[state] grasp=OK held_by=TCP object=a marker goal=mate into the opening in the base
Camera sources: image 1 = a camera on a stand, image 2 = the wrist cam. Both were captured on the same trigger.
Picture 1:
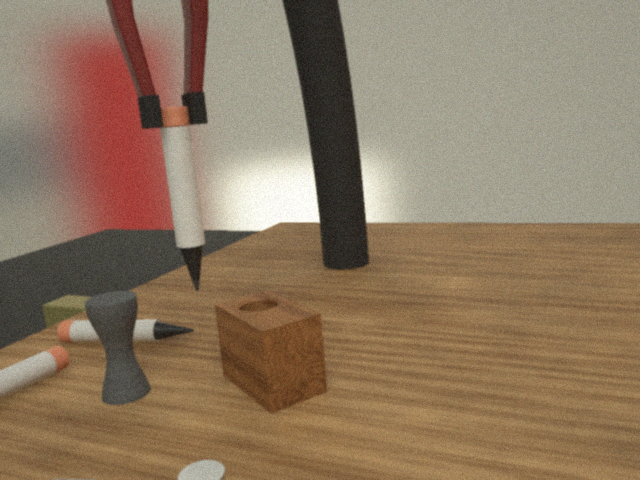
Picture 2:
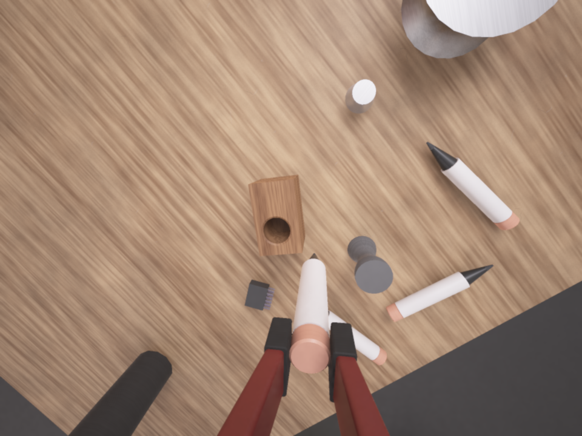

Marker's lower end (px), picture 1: [197, 290]
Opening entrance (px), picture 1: [258, 304]
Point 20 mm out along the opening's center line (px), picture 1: [255, 276]
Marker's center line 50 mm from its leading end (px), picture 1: [187, 218]
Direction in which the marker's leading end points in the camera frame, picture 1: [0.08, 0.97, 0.22]
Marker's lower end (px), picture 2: [314, 254]
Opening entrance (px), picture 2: [276, 231]
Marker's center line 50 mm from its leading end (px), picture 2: [313, 280]
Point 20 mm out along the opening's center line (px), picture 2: [272, 237]
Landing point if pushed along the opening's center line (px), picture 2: [314, 248]
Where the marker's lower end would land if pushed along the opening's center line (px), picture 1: [199, 309]
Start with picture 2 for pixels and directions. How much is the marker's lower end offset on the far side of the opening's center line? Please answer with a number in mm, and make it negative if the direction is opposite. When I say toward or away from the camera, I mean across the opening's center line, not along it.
7
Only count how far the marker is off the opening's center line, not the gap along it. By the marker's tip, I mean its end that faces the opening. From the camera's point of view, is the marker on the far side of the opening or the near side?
The far side
